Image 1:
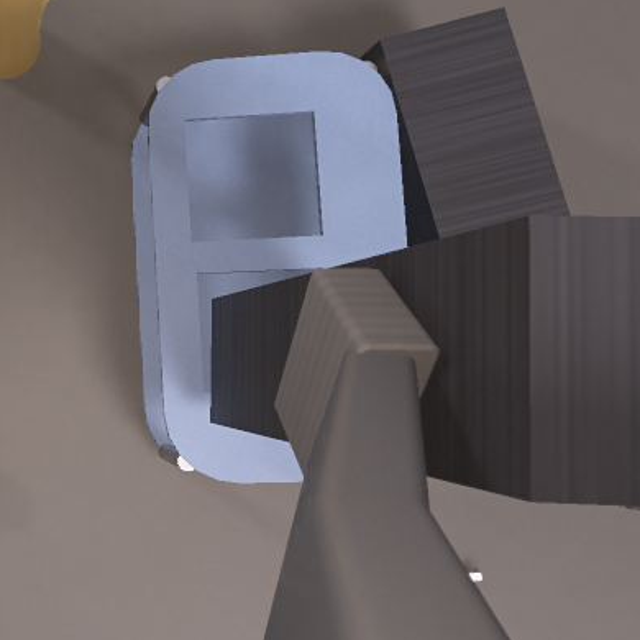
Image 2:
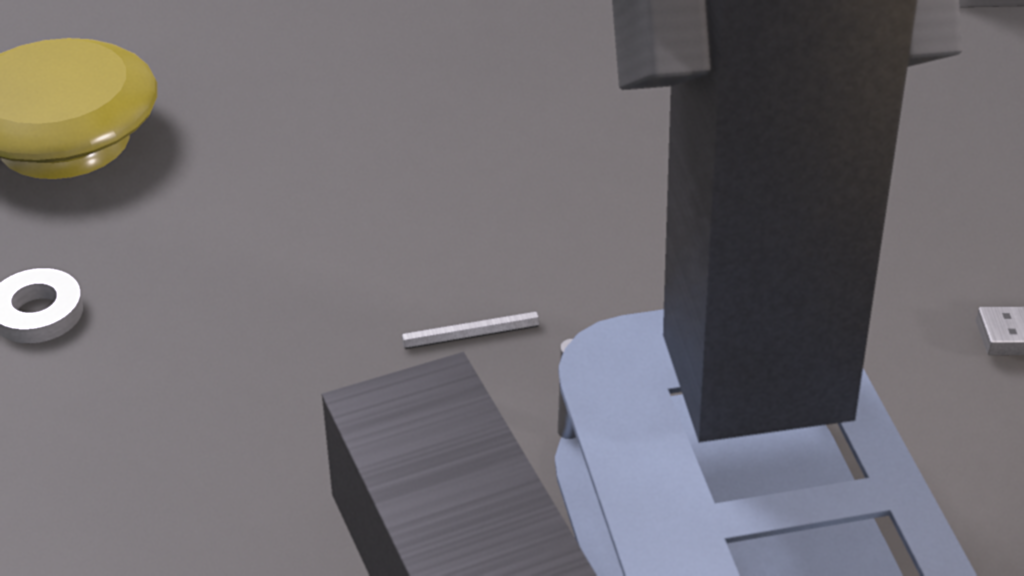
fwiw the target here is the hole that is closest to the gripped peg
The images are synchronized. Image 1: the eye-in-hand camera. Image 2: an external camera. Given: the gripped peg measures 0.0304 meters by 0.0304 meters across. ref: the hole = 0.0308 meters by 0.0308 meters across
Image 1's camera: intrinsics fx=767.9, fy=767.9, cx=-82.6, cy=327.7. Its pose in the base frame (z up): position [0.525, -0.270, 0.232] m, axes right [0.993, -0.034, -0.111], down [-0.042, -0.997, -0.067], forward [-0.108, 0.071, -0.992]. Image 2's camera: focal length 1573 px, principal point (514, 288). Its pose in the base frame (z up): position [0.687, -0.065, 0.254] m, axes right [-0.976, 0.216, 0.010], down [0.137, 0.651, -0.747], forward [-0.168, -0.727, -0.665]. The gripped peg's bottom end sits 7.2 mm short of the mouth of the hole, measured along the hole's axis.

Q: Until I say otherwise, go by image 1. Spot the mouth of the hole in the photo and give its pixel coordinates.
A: (262, 330)

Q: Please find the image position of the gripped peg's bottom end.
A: (274, 362)

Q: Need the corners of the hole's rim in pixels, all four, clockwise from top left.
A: (196, 273), (322, 267), (330, 389), (203, 393)

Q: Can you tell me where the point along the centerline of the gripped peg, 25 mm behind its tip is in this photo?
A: (321, 362)

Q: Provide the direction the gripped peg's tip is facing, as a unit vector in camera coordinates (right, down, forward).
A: [0.07, 0.05, 1.00]

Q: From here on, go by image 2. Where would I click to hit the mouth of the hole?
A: (765, 431)

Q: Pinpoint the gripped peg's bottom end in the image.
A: (755, 376)

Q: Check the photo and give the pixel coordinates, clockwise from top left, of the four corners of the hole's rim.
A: (667, 388), (812, 366), (869, 477), (714, 503)

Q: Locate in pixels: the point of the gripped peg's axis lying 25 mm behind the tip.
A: (764, 279)

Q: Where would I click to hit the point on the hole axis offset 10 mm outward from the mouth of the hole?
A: (771, 396)

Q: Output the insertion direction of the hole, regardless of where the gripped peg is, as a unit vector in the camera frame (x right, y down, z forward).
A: [-0.01, 0.75, 0.67]

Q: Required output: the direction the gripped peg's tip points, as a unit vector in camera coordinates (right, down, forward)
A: [0.04, 0.75, 0.65]

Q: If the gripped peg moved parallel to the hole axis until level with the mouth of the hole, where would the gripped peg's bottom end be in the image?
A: (751, 402)

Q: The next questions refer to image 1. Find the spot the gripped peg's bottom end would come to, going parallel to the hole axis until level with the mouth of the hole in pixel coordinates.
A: (264, 363)

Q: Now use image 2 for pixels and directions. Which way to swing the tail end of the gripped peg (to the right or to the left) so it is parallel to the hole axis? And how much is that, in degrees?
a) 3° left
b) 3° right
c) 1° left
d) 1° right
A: b

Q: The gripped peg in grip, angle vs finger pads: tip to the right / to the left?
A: Right

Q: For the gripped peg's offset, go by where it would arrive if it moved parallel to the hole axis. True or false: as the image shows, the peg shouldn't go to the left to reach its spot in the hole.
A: True

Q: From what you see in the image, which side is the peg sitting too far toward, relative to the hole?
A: The left

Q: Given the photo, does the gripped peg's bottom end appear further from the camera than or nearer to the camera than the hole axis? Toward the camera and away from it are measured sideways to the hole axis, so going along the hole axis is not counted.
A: Further

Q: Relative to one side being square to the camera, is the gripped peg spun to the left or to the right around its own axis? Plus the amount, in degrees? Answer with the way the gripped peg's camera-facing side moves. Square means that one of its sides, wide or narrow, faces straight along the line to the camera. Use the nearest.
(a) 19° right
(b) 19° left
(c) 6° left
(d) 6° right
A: a

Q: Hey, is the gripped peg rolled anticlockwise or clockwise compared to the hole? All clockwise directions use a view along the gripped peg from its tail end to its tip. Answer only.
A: Clockwise
